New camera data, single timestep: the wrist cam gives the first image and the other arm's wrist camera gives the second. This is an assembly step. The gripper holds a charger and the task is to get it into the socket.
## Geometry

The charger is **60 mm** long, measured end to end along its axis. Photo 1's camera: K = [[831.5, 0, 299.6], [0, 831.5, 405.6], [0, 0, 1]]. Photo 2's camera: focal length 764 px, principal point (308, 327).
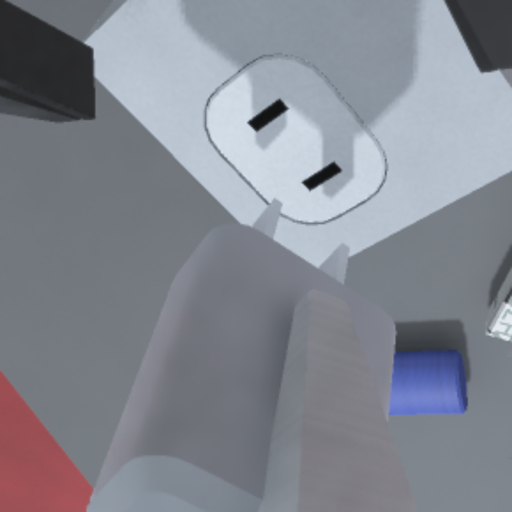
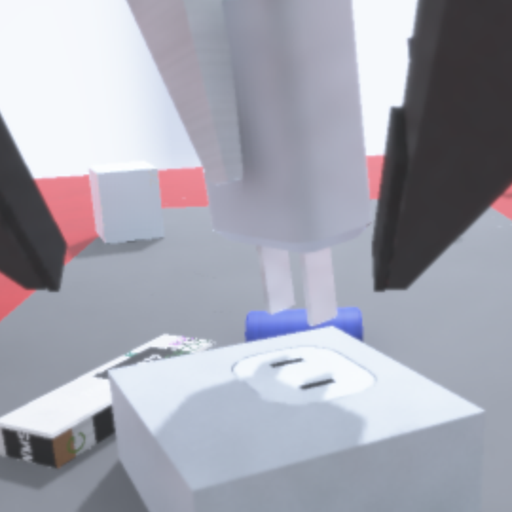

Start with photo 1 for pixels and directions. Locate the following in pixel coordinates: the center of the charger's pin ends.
(301, 234)

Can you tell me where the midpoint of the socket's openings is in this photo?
(295, 146)

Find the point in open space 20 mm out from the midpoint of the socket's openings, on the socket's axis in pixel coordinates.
(265, 228)

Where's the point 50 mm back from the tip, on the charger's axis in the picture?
(242, 490)

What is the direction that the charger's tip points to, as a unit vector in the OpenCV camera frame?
[0.14, -0.73, 0.67]

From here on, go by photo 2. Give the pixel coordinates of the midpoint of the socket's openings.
(301, 372)

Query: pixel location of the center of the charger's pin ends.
(301, 315)

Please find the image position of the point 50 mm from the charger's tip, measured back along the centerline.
(266, 45)

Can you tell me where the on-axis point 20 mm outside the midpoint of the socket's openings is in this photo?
(297, 268)

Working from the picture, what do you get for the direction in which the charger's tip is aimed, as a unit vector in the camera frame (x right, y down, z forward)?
[0.12, 0.93, 0.34]

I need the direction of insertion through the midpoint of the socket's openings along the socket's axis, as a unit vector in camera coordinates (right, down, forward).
[0.04, 0.95, 0.31]

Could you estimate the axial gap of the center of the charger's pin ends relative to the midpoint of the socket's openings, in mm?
7.8 mm

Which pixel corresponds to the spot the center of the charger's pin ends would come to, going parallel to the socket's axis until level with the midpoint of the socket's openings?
(303, 353)

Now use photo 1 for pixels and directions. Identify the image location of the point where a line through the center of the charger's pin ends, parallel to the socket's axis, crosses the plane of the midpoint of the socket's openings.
(311, 204)

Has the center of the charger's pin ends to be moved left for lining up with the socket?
Yes

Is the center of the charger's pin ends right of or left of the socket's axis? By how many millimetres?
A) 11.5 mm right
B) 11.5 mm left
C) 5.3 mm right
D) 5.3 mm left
C

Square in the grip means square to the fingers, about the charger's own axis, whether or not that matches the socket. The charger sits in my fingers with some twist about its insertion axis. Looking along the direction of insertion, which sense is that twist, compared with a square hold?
Clockwise

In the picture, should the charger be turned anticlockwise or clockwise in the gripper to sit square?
anticlockwise

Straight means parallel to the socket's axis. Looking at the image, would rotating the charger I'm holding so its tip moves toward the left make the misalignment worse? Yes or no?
Yes

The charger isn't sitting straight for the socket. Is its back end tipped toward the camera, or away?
Toward

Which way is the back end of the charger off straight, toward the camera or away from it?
Toward the camera, by 4°.

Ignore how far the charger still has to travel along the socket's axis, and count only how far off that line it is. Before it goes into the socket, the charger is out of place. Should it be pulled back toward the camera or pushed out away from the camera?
Pulled back

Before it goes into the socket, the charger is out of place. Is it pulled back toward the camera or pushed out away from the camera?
Pushed out

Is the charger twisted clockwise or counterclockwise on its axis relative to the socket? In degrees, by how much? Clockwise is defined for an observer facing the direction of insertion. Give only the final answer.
Counterclockwise, 15 degrees

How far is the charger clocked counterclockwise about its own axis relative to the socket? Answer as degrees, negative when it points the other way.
15
